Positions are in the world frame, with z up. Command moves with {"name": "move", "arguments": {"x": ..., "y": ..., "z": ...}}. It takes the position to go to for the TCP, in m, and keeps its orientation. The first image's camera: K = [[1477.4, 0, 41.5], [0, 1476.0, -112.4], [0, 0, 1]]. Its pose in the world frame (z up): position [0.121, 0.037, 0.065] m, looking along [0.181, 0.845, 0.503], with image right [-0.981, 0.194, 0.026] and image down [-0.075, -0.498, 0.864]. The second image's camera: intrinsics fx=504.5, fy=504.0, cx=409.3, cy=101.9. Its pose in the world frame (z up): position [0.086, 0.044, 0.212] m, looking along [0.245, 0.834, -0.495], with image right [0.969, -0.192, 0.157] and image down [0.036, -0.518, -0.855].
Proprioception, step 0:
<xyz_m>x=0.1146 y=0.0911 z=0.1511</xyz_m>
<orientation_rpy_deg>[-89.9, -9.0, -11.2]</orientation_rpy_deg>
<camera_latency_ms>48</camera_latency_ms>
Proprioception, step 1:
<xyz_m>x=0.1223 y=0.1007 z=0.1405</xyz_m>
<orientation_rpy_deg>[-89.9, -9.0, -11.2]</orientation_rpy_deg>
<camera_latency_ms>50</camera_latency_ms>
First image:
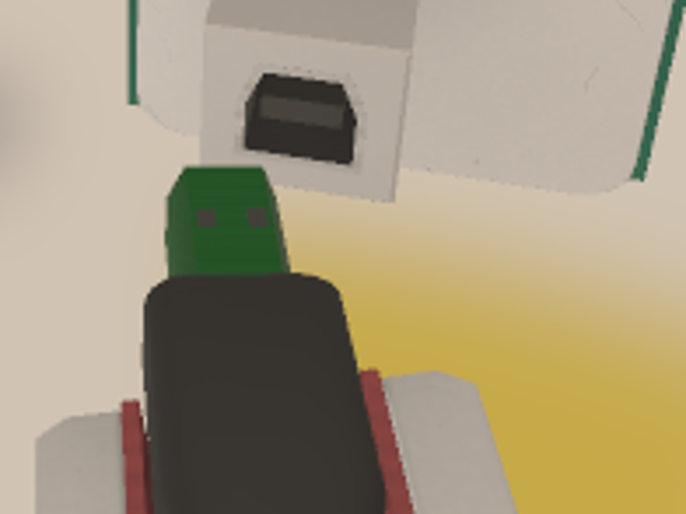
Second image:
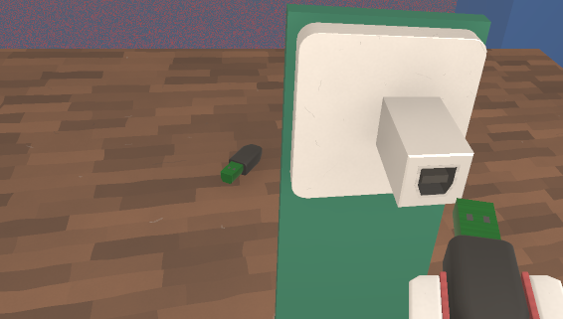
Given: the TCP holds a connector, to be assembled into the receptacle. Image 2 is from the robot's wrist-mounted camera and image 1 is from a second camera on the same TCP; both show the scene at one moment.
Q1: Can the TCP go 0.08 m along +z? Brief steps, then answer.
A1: Now at x=0.1223 y=0.1007 z=0.1405
Move by x=0.0000 y=0.0000 z=0.0800
x: 0.1223 + 0.0000 = 0.1223
y: 0.1007 + 0.0000 = 0.1007
z: 0.1405 + 0.0800 = 0.2205
=> {"name": "move", "arguments": {"x": 0.1223, "y": 0.1007, "z": 0.2205}}
